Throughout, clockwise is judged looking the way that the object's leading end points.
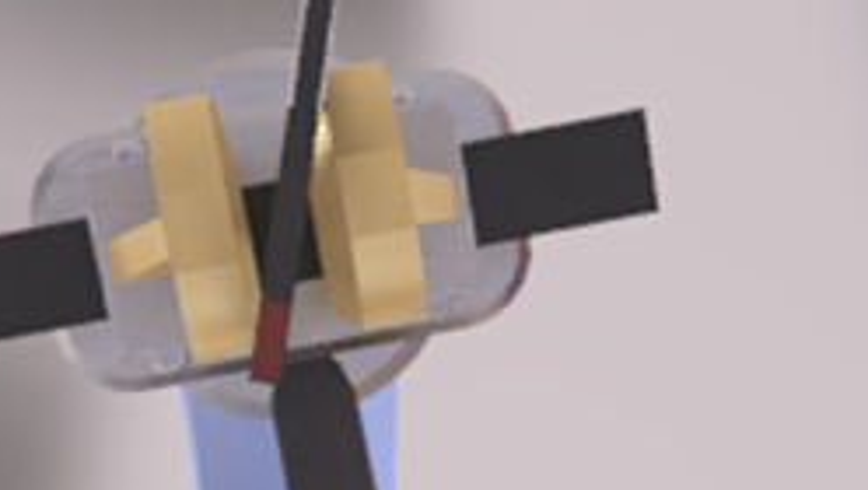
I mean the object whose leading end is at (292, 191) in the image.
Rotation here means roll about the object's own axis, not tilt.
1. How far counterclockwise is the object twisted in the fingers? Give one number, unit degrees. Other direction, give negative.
20
